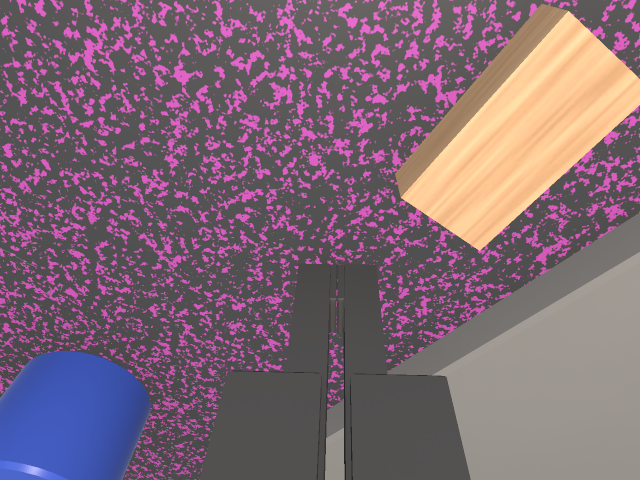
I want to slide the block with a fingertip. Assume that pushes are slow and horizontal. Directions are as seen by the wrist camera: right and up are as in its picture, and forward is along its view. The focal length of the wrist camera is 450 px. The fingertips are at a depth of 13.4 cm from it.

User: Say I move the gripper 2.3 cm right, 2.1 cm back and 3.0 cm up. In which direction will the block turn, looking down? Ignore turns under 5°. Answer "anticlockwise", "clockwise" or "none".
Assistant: clockwise

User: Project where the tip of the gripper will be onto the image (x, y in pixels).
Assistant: (433, 167)
